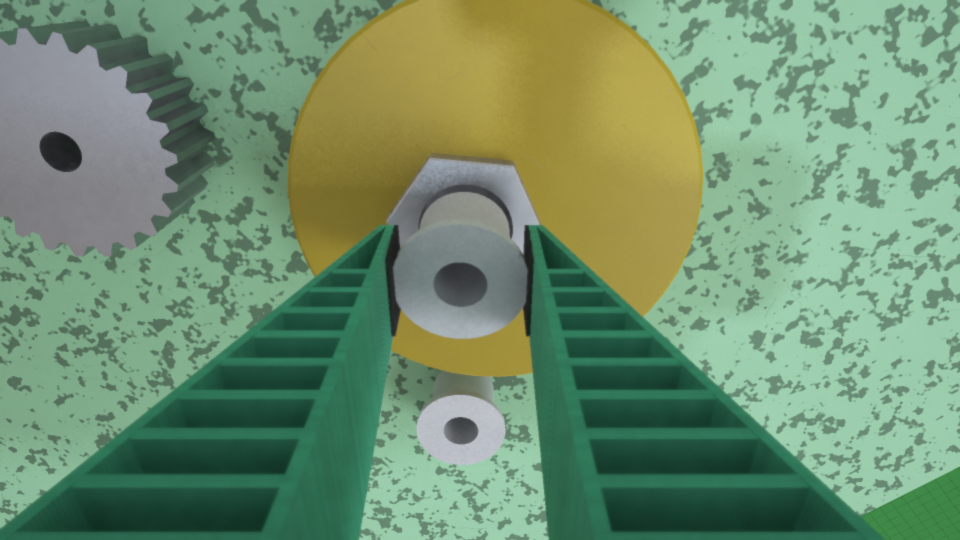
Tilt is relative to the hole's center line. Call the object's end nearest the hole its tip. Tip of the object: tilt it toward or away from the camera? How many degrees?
Away, 7°
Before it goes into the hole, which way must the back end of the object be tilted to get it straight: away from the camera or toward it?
The back end must be tilted 7° toward the camera.
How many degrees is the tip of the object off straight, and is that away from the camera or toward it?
7°, toward the camera
